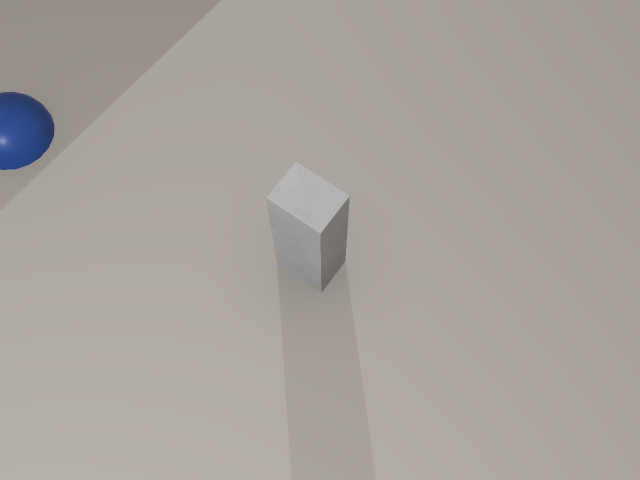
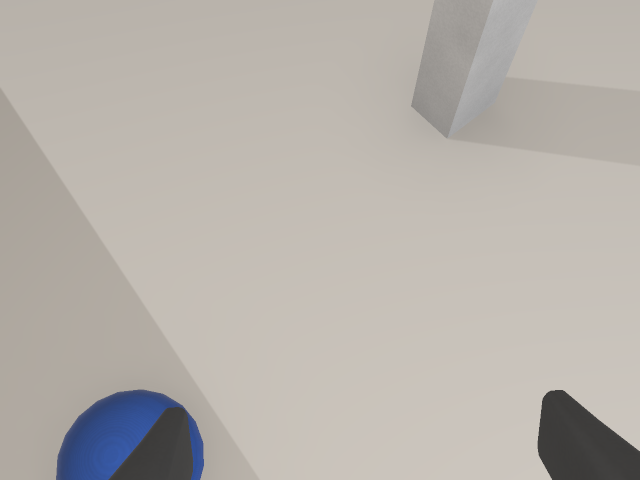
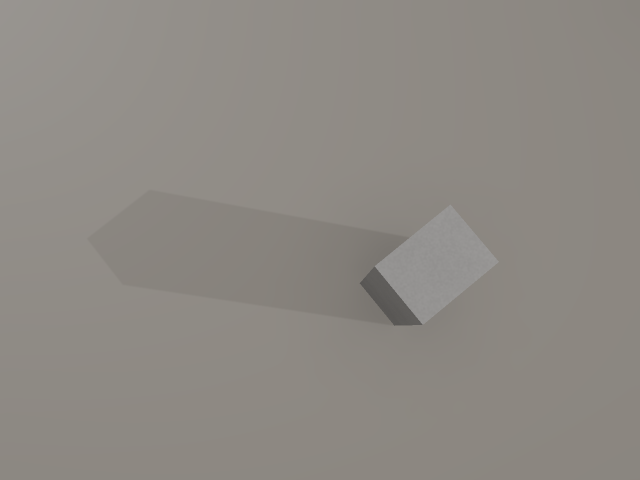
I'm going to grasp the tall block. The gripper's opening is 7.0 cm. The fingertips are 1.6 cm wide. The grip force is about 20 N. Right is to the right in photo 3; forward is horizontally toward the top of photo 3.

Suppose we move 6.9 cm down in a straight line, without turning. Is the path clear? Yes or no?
No
